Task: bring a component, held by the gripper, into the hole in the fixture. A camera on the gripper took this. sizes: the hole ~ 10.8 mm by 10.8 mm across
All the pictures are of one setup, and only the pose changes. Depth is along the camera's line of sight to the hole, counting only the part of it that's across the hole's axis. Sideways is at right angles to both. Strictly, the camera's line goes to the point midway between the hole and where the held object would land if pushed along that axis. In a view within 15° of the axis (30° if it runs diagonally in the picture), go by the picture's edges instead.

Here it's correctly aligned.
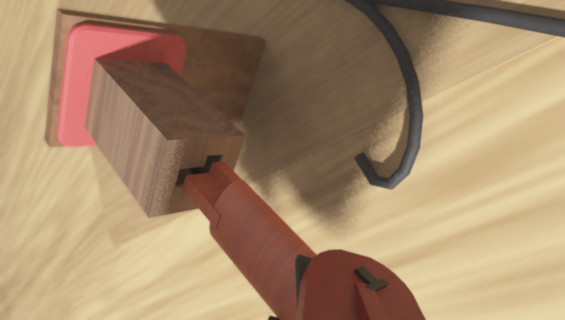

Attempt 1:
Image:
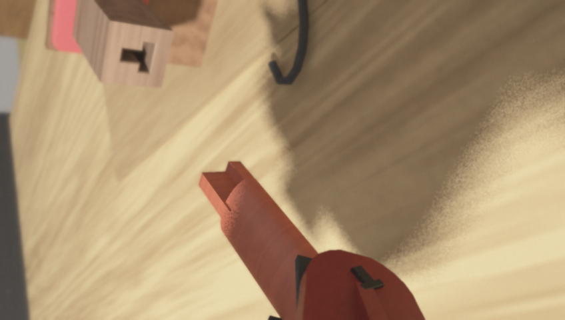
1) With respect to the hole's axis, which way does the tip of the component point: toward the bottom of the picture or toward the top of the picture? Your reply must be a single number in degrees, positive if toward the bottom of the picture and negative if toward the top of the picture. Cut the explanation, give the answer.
0.0

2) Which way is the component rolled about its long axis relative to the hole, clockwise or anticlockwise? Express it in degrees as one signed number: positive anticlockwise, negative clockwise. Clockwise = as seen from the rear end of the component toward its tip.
0.0

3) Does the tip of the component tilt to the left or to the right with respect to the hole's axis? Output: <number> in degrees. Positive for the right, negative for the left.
0.0

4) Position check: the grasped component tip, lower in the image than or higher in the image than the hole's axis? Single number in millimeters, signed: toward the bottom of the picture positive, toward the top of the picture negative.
2

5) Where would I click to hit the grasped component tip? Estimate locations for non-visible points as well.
[217, 177]

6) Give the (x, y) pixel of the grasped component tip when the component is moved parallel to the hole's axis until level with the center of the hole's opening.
[132, 64]
